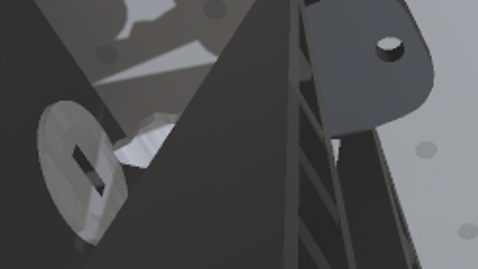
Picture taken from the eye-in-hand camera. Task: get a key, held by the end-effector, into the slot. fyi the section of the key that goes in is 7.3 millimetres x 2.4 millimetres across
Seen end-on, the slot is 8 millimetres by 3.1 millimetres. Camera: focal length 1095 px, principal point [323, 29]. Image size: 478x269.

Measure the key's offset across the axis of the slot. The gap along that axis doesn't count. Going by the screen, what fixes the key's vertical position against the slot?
Bring it lower
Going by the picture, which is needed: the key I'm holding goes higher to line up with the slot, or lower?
lower
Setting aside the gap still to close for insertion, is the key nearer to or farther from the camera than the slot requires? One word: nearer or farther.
farther
